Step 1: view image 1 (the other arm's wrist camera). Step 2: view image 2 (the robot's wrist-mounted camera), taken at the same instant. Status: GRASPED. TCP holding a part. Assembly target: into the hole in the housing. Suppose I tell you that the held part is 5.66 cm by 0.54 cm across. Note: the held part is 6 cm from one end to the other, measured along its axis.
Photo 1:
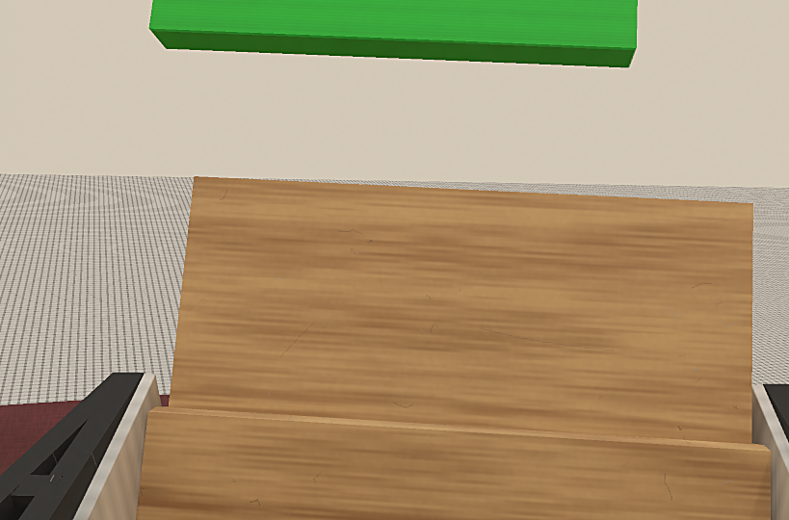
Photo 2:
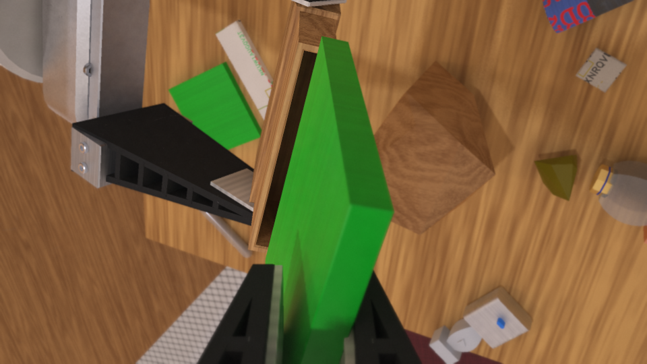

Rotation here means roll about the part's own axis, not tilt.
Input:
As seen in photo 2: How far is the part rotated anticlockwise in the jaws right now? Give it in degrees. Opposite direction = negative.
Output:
-13

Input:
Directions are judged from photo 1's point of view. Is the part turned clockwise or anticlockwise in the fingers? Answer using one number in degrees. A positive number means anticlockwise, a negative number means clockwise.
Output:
13

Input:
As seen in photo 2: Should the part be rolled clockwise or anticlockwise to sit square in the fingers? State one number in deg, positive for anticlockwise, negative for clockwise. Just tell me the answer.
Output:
13
